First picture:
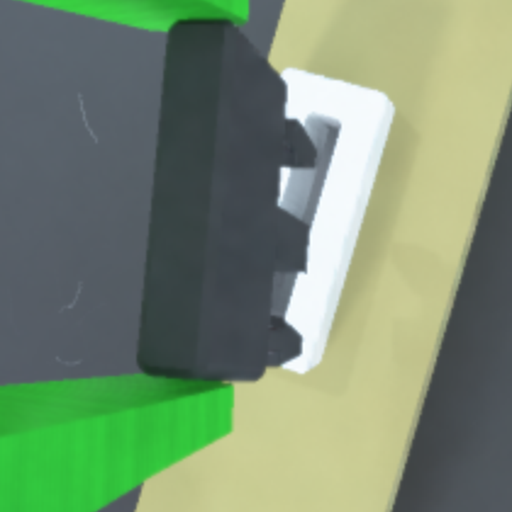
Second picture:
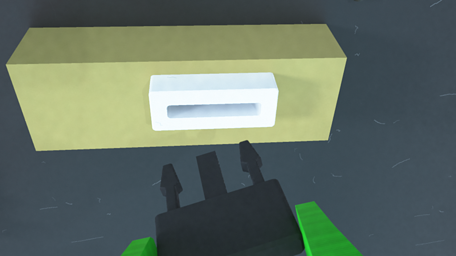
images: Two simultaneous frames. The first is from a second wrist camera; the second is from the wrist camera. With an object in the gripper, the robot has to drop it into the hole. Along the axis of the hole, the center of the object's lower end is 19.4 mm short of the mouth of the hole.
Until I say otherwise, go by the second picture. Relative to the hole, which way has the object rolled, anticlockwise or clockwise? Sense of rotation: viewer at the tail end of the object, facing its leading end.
Anticlockwise

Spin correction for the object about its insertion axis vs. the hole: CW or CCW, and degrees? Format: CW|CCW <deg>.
CW 14

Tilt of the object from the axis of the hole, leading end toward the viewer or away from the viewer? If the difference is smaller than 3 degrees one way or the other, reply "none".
Away

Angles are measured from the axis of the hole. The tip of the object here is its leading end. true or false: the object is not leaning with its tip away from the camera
false

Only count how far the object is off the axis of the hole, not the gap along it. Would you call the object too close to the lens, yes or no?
No

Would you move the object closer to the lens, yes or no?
Yes

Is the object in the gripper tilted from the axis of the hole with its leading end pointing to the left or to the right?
Left

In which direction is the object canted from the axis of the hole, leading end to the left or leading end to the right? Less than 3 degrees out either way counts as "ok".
Left
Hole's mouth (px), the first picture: (295, 219)
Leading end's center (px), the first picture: (293, 249)
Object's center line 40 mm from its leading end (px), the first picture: (197, 198)
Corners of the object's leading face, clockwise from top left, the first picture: (285, 145), (317, 146), (301, 357), (269, 355)
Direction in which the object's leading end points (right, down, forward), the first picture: [0.23, 0.16, 0.96]
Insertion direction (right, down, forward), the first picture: [0.17, 0.03, 0.98]
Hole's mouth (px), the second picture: (214, 110)
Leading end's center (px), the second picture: (206, 157)
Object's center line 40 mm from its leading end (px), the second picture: (231, 254)
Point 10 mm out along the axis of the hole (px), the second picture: (216, 128)
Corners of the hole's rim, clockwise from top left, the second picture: (166, 105), (261, 102), (260, 115), (167, 118)
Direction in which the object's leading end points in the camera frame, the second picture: [-0.19, -0.55, 0.82]
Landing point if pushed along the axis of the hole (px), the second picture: (204, 121)
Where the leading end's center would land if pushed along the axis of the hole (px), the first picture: (317, 250)
